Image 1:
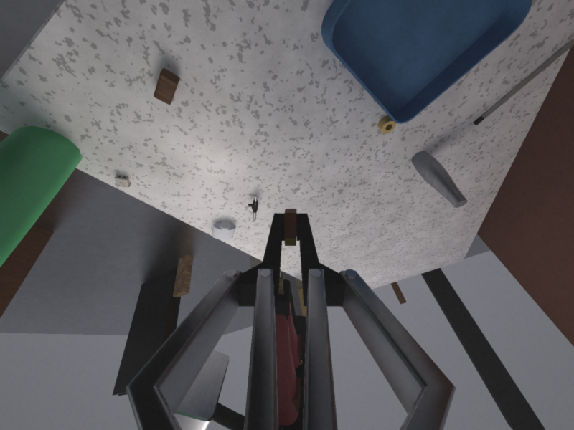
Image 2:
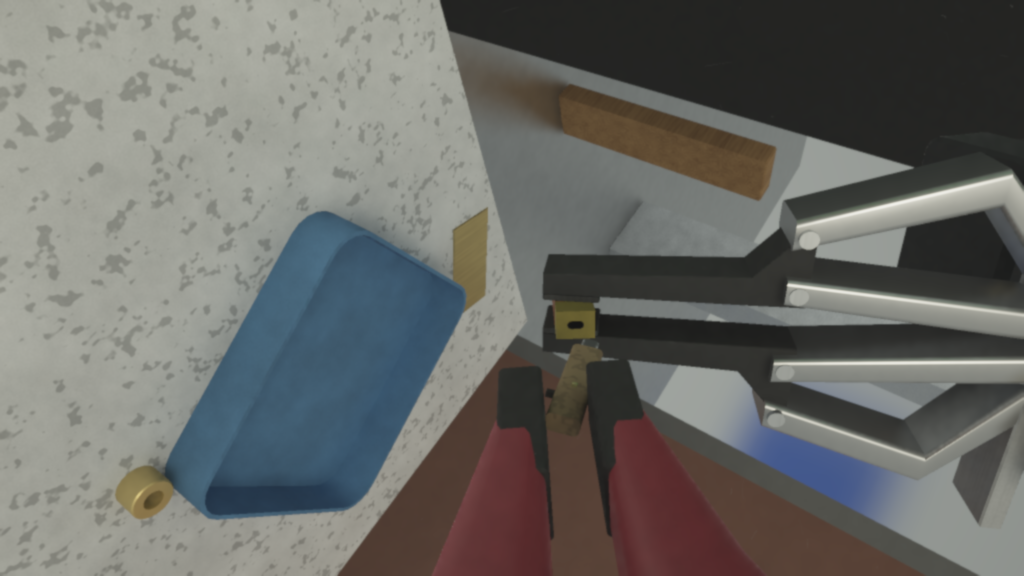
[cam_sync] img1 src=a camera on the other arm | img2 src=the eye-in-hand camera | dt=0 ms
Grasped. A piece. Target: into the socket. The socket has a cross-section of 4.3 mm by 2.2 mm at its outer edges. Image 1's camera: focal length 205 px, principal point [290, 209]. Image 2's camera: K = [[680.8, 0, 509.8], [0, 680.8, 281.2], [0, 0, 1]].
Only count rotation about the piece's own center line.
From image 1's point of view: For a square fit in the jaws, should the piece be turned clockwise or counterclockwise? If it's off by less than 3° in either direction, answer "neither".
clockwise
